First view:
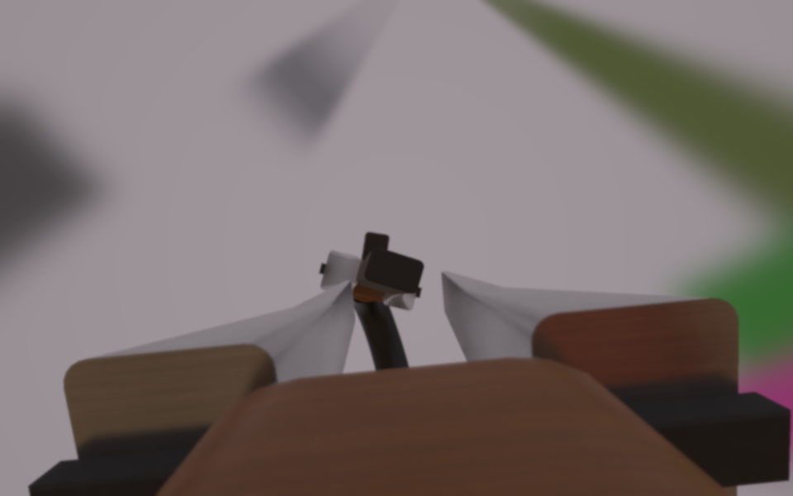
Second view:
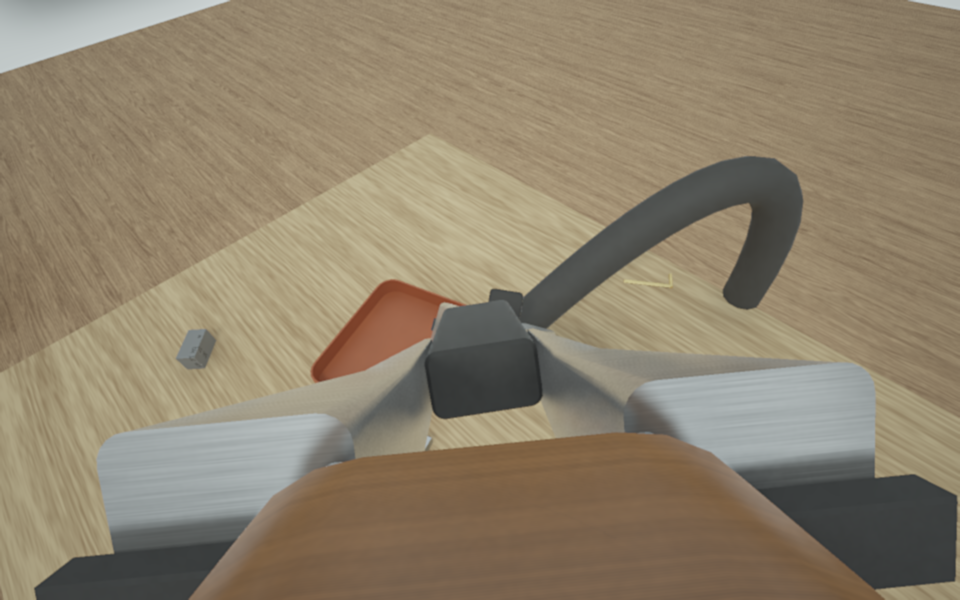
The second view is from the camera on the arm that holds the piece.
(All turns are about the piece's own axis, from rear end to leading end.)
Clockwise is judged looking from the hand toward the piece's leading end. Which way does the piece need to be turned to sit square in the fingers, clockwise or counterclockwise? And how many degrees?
clockwise, 3°
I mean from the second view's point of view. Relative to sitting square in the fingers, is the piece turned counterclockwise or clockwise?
counterclockwise
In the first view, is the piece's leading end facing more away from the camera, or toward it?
toward
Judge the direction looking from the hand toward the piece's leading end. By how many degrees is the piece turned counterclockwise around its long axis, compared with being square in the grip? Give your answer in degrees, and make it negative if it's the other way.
+3
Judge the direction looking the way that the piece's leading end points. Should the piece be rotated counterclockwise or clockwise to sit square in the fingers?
clockwise
